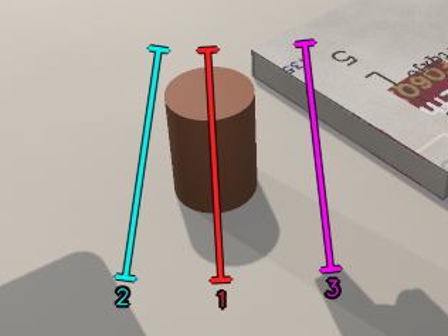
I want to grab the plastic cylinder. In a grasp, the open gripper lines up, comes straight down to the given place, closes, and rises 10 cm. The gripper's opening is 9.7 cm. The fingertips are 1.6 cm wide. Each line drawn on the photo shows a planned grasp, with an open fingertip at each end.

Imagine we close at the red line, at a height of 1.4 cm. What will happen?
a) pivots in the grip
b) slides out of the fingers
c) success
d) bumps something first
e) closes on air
c
